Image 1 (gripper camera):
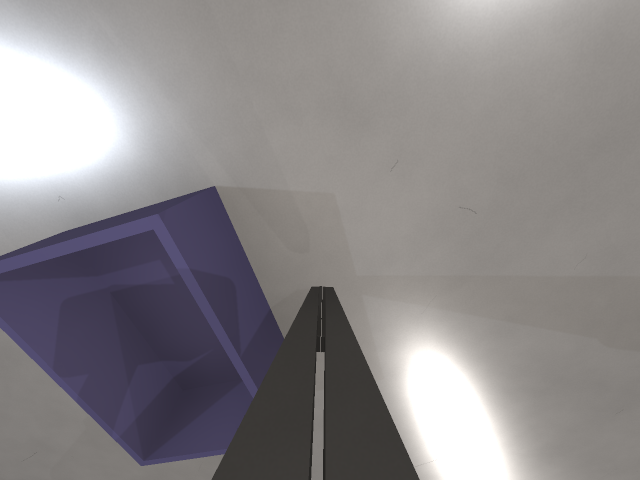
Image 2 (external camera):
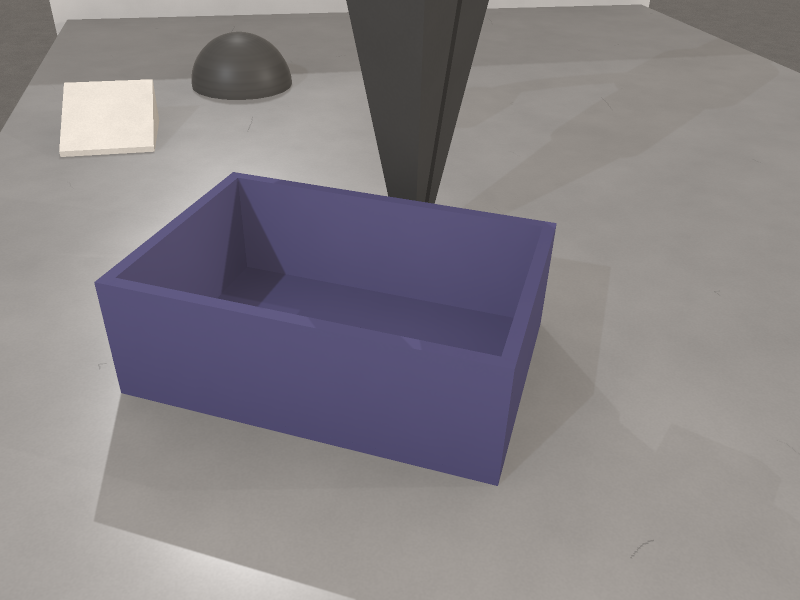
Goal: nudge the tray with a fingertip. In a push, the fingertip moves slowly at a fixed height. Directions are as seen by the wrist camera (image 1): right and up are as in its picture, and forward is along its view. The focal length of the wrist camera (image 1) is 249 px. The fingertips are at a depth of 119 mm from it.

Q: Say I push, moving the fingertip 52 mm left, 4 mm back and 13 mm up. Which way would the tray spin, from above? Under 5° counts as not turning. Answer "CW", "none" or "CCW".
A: CCW

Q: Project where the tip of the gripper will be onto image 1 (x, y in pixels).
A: (209, 265)

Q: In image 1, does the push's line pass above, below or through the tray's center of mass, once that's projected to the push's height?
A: Above it

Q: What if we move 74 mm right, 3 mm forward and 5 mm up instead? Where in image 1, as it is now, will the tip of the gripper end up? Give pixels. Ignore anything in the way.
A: (472, 280)
